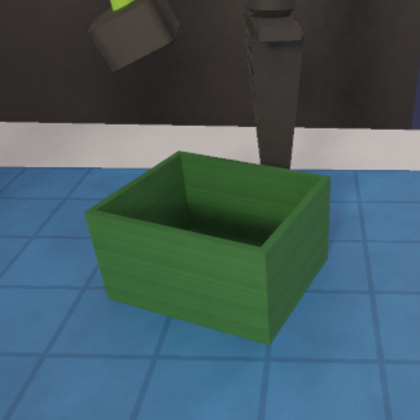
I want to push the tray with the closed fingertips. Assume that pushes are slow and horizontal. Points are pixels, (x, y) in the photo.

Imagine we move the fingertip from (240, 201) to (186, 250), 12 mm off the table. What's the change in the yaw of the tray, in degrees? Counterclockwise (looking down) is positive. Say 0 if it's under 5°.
35
